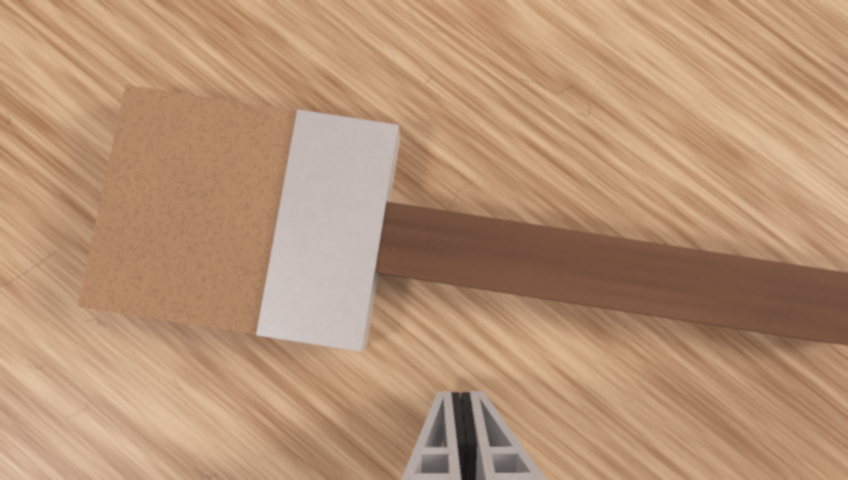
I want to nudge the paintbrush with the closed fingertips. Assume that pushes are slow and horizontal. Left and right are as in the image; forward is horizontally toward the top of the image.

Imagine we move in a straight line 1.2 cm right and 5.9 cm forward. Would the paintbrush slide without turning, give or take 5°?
No.

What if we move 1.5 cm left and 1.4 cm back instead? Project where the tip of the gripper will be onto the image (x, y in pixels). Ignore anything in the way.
[399, 466]

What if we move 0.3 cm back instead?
[460, 422]

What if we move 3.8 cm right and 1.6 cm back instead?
[608, 476]

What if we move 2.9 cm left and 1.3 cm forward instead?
[346, 358]
